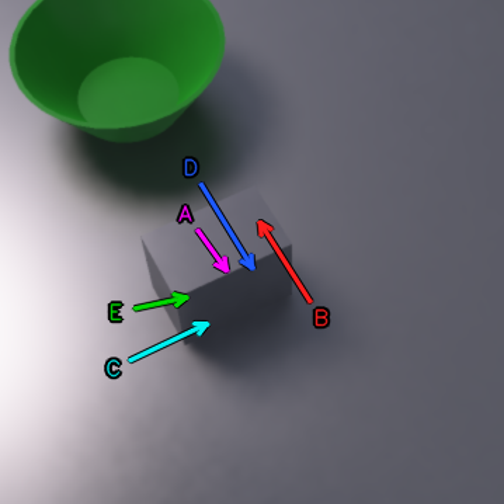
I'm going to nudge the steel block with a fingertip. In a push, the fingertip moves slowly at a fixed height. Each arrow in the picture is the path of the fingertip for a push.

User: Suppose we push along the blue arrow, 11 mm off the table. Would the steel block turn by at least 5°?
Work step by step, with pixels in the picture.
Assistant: The push goes from (201, 184) to (252, 267).
In the picture, it goes mostly down.
The center of mass is at (219, 266). Projected to the push's height, it's at (221, 281).
The push's line passes right of the center of mass.
Pushing down, right of the center of mass, turns it clockwise.
Answer: Yes.
